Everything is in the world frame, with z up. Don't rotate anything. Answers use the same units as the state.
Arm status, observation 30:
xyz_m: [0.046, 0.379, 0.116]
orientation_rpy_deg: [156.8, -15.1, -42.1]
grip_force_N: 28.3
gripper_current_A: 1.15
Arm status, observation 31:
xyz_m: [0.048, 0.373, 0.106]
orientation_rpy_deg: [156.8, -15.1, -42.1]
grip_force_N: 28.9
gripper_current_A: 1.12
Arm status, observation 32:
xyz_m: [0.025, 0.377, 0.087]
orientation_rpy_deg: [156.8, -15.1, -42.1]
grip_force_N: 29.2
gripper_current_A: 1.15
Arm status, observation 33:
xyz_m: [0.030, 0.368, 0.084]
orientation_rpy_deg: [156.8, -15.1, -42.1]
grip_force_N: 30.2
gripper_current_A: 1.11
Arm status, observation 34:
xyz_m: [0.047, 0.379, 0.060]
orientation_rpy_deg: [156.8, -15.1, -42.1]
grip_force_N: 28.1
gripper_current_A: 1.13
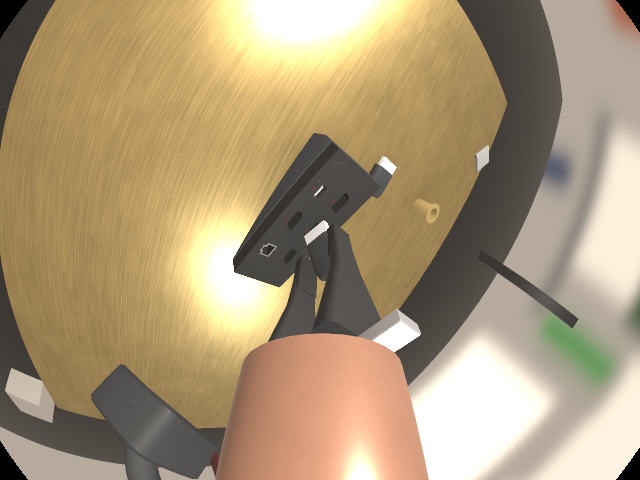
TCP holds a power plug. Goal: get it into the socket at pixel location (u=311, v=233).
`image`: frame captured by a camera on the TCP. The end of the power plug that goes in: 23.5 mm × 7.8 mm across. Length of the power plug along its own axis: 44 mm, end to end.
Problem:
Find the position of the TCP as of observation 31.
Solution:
[0.048, 0.373, 0.106]
